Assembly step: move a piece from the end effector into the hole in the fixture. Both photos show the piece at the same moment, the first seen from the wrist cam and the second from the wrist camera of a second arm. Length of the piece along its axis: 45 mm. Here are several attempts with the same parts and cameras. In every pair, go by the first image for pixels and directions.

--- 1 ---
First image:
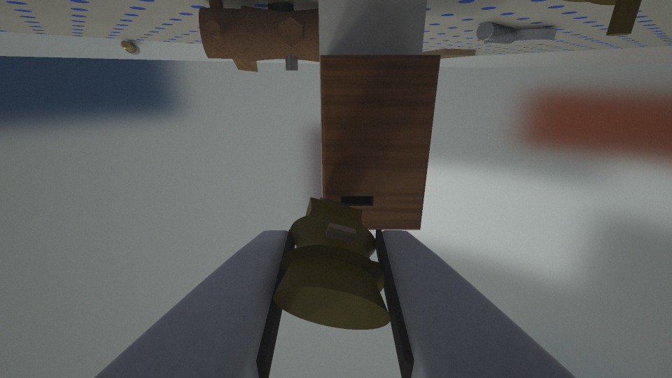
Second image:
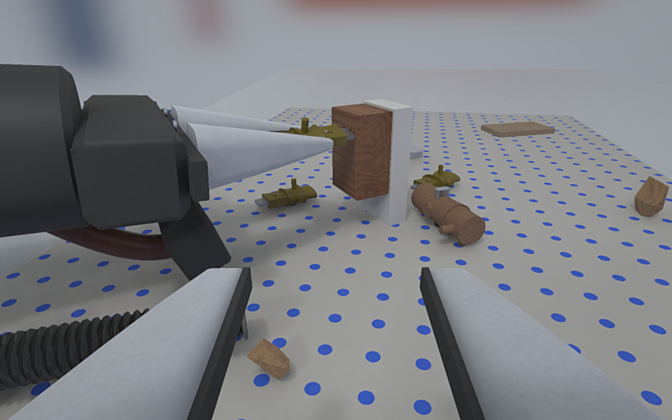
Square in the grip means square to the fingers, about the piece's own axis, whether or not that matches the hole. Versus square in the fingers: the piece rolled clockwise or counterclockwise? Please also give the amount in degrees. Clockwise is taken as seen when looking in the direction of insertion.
15° clockwise

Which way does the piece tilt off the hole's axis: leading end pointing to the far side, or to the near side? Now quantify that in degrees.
0°

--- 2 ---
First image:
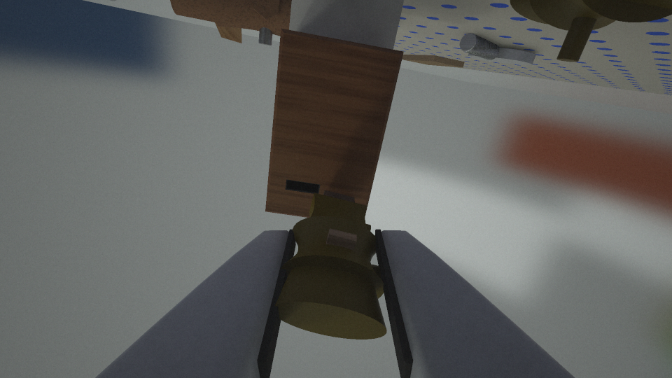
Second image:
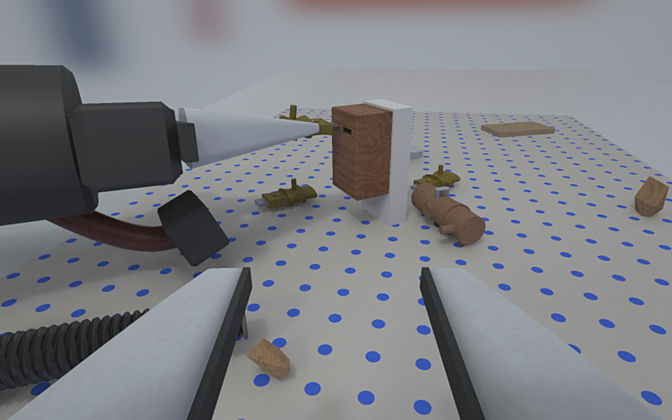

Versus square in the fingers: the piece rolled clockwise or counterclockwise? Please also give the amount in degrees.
15° clockwise

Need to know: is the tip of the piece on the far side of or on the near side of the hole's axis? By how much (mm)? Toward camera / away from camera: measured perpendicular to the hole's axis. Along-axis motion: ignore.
1.5 mm to the far side

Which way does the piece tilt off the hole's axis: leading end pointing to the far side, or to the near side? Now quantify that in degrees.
6° to the near side

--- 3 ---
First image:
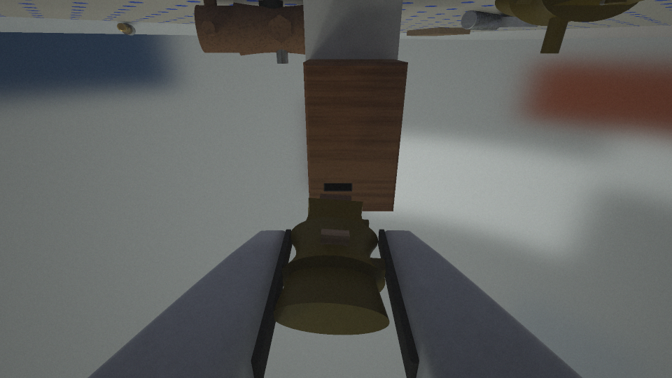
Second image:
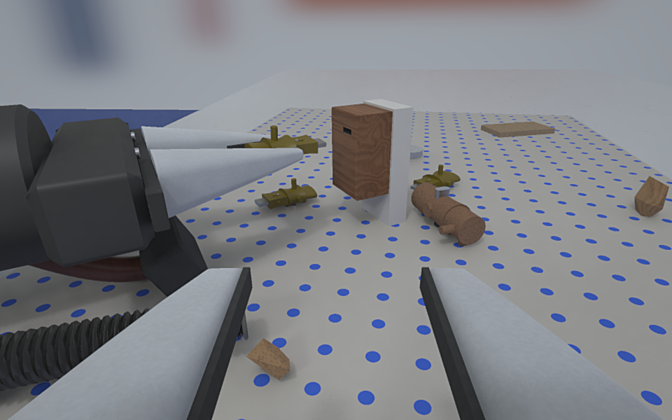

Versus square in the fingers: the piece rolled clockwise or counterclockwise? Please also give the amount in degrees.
4° clockwise

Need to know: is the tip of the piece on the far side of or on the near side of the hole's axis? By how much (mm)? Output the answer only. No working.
4.6 mm to the near side

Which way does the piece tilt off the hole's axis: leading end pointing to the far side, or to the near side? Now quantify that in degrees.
1° to the near side

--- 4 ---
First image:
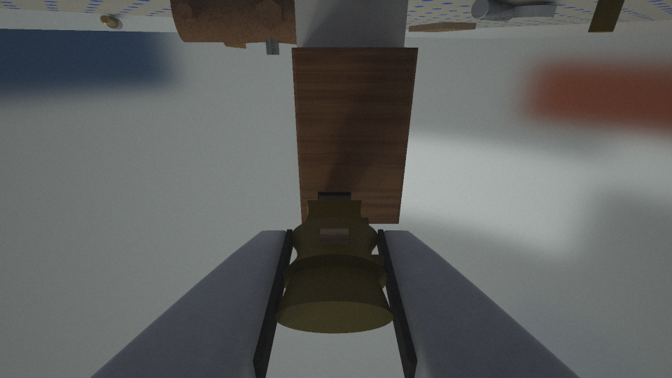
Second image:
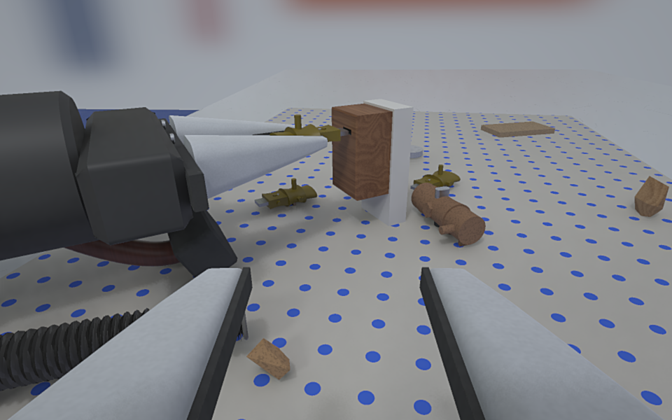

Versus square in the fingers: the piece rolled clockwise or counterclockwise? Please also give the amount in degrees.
0°

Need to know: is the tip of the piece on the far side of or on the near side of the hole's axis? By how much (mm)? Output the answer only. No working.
0.0 mm

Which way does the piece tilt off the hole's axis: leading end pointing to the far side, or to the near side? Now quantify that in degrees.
0°

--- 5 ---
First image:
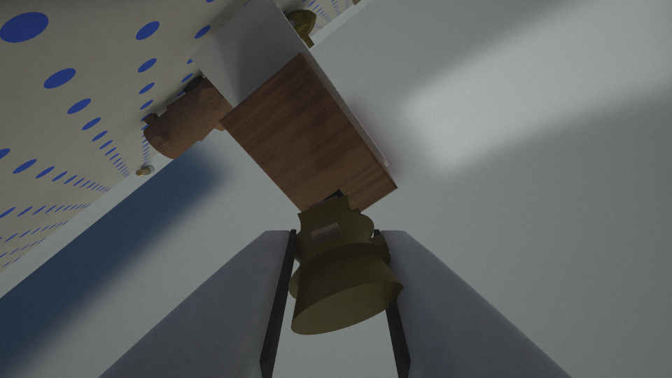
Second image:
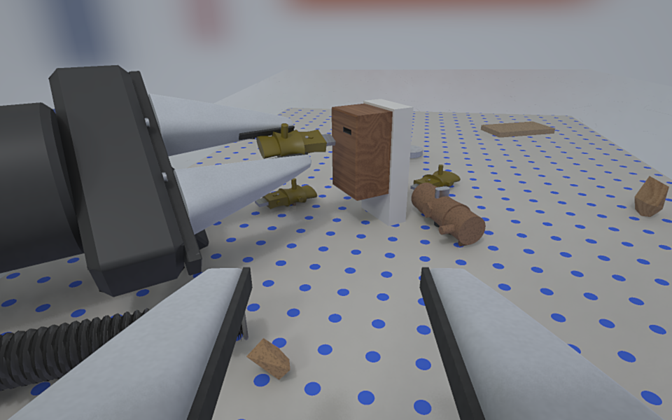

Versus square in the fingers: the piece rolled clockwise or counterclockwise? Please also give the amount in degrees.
20° counterclockwise

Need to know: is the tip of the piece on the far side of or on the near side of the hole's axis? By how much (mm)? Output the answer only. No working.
3.8 mm to the near side

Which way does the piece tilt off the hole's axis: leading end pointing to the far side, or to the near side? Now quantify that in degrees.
3° to the far side
